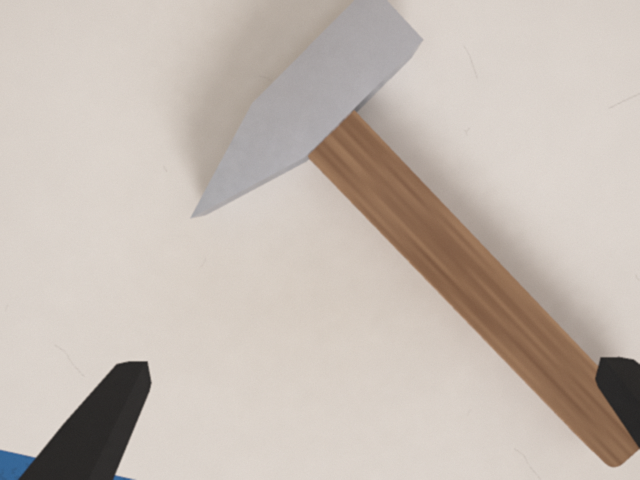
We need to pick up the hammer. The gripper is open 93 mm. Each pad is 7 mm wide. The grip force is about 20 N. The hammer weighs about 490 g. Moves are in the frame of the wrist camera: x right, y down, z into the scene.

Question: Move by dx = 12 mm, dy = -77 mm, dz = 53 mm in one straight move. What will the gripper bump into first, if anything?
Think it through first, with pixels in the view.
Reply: Path of the gripper's tip: (373, 370) to (395, 78)
Height above the table: 110 mm to 51 mm
Nothing is in the way.
Answer: Nothing

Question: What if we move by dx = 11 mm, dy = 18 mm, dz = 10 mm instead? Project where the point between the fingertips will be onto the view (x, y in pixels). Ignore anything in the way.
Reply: (417, 440)

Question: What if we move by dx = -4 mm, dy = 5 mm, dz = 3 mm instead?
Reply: (353, 392)

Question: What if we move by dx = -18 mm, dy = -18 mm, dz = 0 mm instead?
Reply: (286, 281)

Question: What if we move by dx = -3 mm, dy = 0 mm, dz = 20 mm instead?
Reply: (351, 350)
